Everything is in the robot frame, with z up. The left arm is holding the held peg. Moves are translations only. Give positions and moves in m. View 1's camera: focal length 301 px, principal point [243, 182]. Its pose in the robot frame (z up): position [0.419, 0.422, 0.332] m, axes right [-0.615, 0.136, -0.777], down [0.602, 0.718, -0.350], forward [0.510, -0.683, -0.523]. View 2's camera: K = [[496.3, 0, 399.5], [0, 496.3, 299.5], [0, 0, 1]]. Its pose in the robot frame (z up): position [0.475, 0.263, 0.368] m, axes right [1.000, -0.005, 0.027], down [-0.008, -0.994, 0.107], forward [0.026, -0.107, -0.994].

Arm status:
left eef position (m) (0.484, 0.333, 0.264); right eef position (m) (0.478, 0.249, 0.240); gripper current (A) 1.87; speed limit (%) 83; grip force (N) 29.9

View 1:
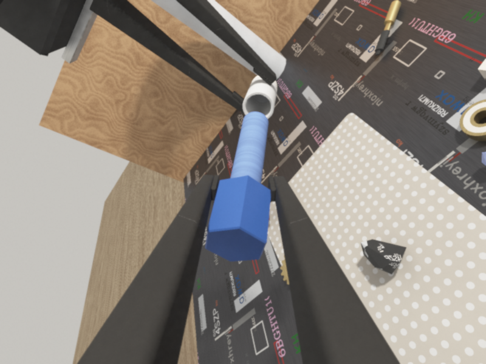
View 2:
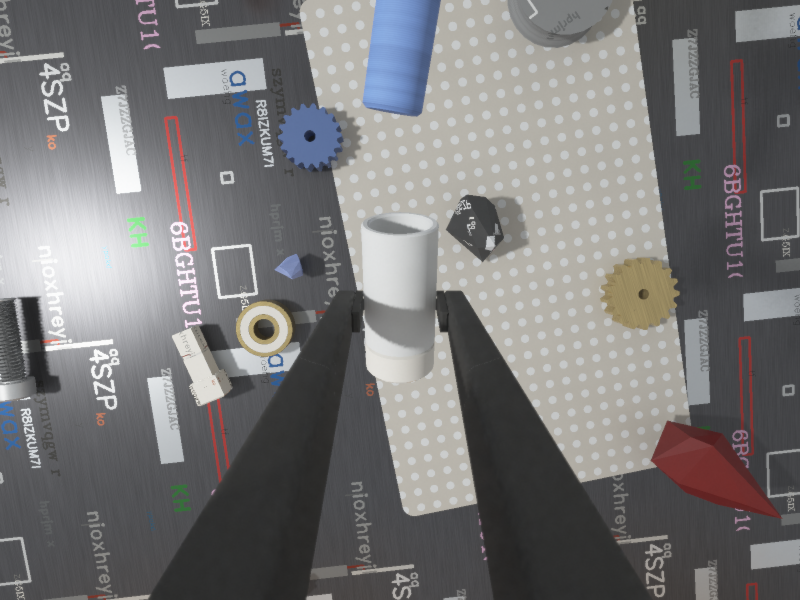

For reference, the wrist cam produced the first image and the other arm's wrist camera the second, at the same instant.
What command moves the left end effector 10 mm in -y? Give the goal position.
(0.484, 0.323, 0.264)
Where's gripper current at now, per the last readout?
1.87 A
